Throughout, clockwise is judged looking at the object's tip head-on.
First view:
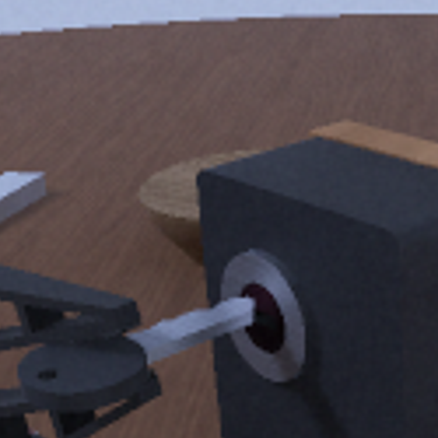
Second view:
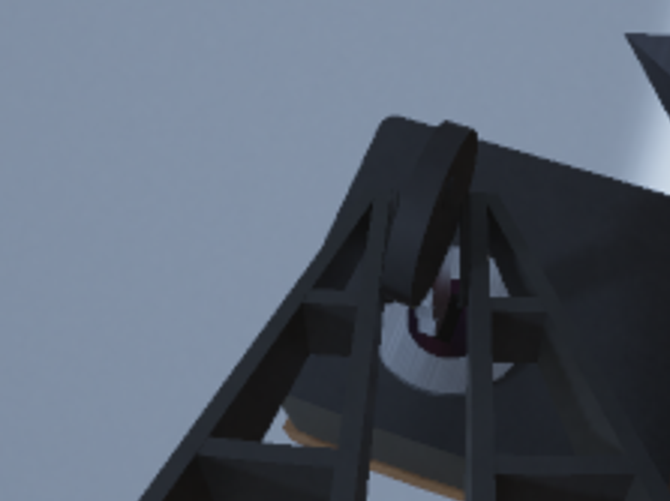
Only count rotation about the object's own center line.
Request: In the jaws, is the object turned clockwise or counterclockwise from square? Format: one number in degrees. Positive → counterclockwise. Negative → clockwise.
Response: 19
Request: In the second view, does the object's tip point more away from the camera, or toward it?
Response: away
